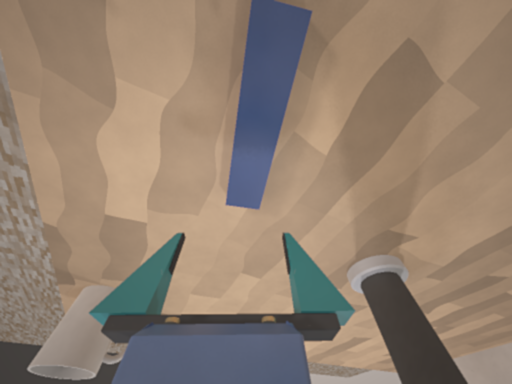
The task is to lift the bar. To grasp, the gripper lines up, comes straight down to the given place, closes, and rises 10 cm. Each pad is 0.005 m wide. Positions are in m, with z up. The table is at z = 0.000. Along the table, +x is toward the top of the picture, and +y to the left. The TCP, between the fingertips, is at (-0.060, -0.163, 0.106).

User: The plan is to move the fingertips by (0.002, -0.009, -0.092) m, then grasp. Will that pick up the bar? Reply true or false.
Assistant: true

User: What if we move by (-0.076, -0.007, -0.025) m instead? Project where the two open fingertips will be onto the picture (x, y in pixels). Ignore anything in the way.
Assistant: (217, 268) and (280, 267)

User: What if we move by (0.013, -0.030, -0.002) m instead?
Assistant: (233, 215) and (335, 215)
